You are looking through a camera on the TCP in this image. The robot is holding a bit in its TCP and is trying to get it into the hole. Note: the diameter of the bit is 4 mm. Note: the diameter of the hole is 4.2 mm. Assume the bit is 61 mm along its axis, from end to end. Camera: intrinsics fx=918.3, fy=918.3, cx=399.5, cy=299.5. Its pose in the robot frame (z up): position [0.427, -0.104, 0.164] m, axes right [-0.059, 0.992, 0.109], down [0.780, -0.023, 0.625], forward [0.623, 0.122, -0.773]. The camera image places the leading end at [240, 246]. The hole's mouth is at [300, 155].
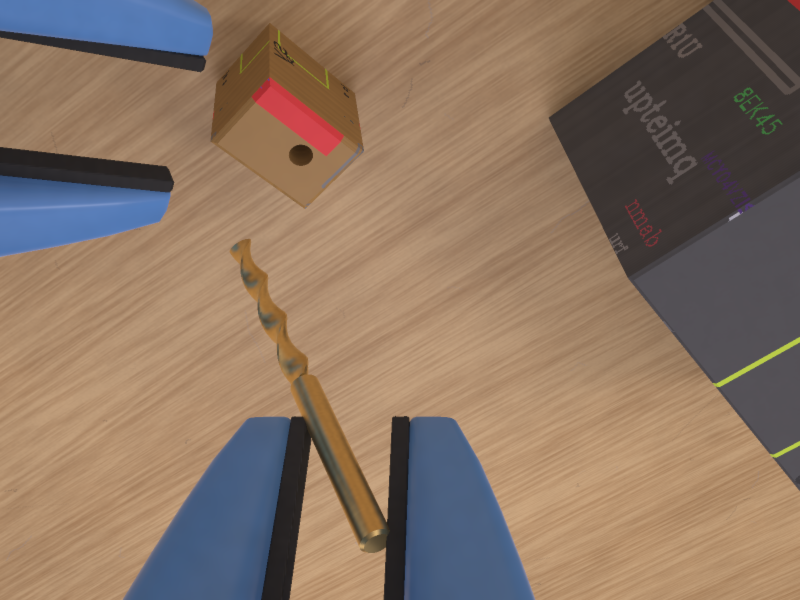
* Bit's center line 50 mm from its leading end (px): [345, 474]
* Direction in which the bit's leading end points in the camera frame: [-0.38, -0.59, 0.71]
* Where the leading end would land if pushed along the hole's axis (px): [243, 181]
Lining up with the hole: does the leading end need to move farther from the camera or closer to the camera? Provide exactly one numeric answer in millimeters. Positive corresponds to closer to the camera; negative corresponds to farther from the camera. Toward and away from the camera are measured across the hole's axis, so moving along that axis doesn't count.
5.4
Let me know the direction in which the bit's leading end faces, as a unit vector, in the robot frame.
[0.01, -0.27, -0.96]
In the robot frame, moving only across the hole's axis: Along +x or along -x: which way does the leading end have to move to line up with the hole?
-x
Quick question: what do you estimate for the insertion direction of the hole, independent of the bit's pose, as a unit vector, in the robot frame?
[0.00, 0.00, -1.00]
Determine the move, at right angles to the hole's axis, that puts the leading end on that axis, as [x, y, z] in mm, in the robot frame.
[-5.2, 10.1, 0.0]
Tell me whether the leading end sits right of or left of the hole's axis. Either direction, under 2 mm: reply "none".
Left
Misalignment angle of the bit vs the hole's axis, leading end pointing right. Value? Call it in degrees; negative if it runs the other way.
-16
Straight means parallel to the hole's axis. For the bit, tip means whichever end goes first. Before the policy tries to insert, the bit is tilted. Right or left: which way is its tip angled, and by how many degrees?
Left, 16 degrees
